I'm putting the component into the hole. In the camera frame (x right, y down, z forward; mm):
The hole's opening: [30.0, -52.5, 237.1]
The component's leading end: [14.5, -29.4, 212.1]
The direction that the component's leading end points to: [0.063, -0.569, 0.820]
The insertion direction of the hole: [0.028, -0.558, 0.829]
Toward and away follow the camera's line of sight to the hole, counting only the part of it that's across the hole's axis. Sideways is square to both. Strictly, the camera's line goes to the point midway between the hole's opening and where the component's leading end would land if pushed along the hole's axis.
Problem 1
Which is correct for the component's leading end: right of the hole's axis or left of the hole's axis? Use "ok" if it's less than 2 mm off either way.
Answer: left

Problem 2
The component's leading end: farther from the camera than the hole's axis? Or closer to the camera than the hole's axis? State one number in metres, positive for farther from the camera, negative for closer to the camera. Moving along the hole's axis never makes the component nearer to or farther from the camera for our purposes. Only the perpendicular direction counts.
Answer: 0.0025

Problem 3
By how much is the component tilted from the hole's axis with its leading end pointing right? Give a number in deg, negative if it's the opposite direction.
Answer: 2.1
